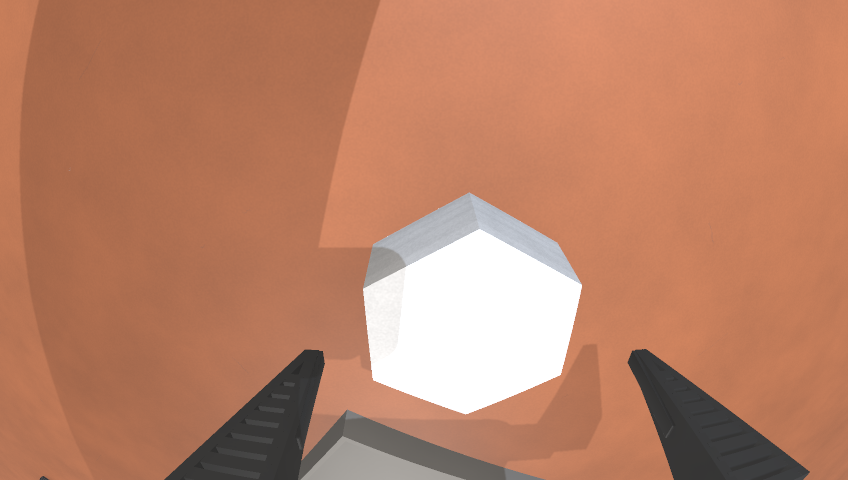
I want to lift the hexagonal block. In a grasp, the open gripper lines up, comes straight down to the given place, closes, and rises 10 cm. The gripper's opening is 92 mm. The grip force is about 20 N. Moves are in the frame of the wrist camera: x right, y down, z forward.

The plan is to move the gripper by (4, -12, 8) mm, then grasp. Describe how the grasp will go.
It's held firmly, and lifts cleanly.

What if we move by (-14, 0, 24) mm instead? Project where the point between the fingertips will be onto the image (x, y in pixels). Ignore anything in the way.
(434, 342)
